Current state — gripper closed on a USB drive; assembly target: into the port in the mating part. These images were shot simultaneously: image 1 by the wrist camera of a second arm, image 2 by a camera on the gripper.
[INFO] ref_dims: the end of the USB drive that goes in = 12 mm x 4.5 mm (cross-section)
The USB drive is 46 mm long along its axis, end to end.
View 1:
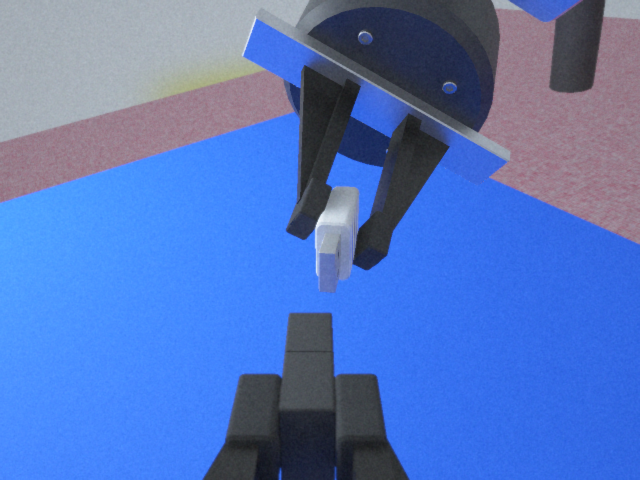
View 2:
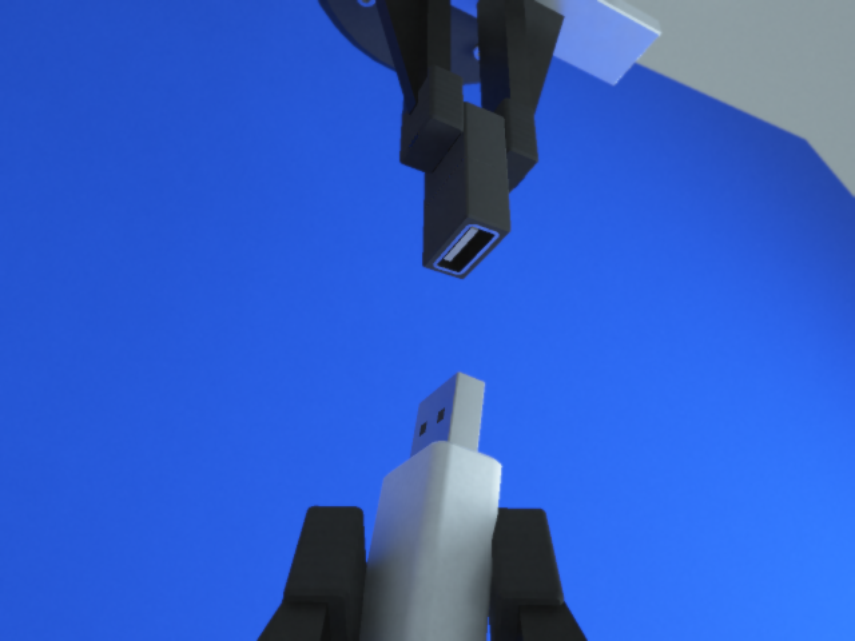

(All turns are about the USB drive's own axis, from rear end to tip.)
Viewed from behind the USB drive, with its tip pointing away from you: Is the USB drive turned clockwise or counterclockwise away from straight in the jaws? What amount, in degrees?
Clockwise, 29°
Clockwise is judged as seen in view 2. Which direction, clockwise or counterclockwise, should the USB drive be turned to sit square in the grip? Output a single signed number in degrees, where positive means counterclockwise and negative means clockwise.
29
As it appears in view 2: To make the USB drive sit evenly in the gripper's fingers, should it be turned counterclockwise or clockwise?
Counterclockwise
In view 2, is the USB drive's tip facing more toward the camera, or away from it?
Away
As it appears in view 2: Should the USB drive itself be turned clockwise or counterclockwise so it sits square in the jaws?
Counterclockwise
